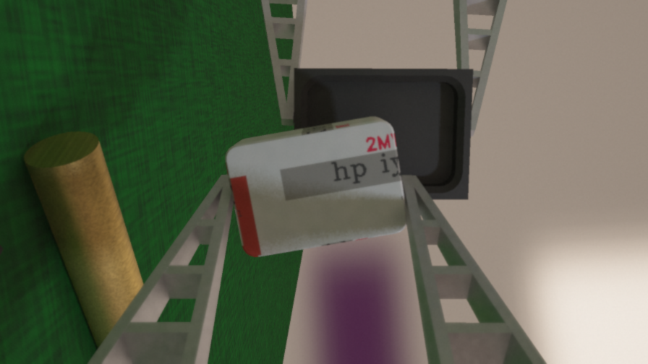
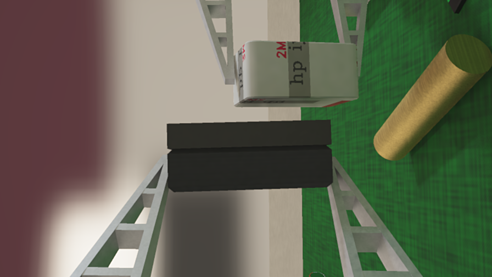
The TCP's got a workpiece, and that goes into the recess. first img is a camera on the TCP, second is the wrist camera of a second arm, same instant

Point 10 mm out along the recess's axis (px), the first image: [385, 137]
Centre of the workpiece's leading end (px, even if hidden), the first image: [317, 178]
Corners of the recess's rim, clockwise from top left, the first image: [306, 81], [460, 81], [456, 187], [306, 186]
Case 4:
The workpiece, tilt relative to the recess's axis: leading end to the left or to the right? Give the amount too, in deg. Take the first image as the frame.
0°
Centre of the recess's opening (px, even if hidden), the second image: [246, 126]
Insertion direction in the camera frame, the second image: [0.03, 1.00, -0.05]
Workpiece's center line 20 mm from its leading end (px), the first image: [317, 188]
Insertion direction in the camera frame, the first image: [-0.01, -0.15, 0.99]
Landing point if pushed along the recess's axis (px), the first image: [317, 173]
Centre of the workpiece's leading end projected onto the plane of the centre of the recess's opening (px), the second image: [294, 127]
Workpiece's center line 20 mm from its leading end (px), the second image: [292, 56]
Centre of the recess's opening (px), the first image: [382, 135]
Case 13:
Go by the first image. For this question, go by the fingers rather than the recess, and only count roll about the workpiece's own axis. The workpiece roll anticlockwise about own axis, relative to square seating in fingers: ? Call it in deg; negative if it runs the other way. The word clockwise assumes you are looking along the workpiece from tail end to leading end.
10
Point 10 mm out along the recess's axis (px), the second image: [245, 101]
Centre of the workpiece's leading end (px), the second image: [293, 102]
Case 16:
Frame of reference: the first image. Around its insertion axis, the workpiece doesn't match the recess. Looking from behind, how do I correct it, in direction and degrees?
Clockwise by 10°
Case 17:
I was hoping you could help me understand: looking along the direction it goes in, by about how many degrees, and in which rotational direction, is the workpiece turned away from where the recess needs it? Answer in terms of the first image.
10° counterclockwise
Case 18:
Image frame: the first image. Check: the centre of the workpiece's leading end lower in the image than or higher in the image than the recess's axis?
Lower
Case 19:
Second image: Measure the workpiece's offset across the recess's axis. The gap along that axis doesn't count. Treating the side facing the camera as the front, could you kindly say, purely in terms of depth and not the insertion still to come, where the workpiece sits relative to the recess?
Behind it
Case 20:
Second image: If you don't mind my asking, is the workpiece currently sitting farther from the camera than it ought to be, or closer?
farther
